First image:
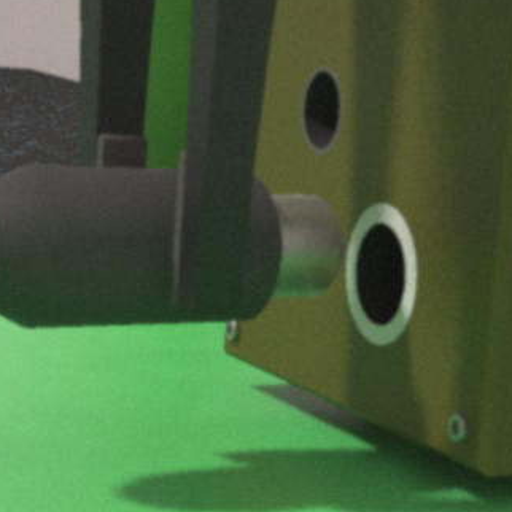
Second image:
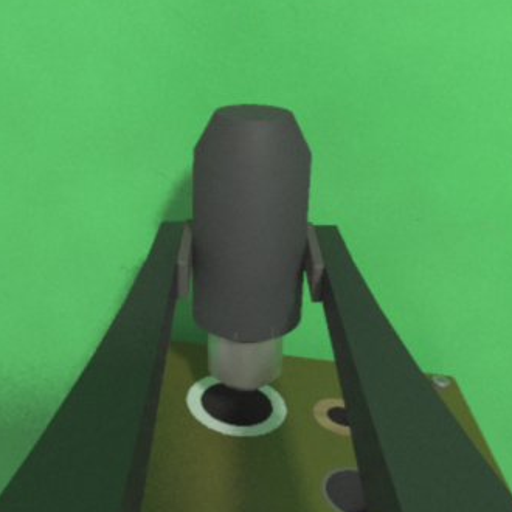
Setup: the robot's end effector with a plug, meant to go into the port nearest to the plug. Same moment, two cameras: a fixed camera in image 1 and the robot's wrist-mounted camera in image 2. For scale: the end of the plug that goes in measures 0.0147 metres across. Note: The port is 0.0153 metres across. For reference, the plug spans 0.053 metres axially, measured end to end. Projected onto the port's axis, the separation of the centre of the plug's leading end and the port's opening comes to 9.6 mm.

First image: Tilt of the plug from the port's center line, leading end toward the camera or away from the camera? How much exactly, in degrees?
Away, 6.4°
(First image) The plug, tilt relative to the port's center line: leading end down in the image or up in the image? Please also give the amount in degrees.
Up, 0.8°
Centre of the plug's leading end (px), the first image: (324, 246)
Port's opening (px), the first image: (380, 274)
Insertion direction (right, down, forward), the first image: [0.85, 0.00, 0.52]
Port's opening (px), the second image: (236, 403)
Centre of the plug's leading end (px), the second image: (244, 375)
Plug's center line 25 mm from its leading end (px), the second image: (248, 260)
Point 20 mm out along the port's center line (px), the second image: (250, 319)
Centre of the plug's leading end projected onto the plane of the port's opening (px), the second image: (237, 415)
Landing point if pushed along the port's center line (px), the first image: (381, 246)
